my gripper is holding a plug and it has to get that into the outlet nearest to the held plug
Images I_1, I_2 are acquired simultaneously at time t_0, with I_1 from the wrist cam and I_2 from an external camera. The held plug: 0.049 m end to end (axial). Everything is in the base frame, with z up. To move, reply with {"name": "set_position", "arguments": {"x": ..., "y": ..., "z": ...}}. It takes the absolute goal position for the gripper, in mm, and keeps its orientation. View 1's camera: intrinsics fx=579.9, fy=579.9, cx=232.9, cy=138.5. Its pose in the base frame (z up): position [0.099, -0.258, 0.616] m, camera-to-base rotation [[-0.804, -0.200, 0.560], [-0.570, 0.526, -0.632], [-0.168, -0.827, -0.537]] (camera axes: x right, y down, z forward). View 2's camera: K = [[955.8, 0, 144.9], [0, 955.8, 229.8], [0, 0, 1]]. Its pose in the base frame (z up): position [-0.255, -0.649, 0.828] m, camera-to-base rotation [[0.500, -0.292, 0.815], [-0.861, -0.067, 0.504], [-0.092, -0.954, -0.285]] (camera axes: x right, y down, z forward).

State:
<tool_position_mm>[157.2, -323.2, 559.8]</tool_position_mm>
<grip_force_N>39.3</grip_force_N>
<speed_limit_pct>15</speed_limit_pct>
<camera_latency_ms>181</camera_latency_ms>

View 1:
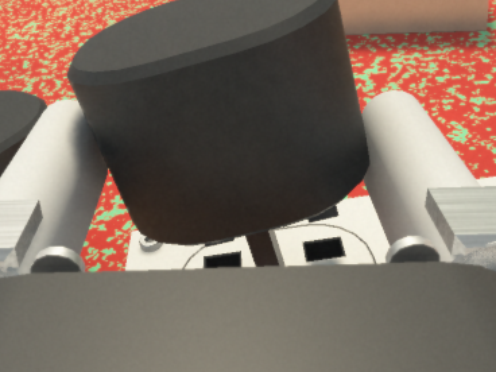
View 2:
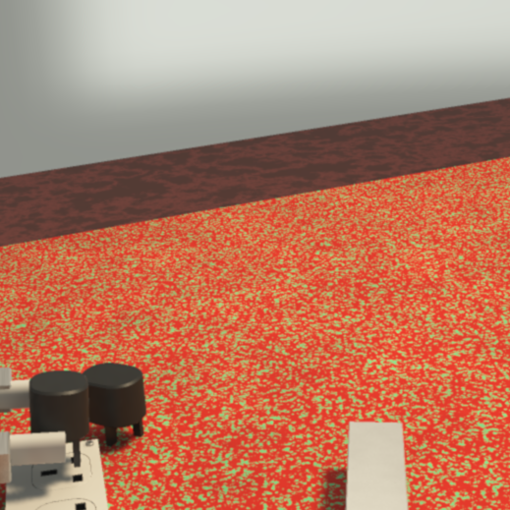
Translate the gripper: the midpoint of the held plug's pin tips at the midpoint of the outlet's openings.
{"name": "set_position", "arguments": {"x": 157.3, "y": -322.3, "z": 551.4}}
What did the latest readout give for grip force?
39.3 N
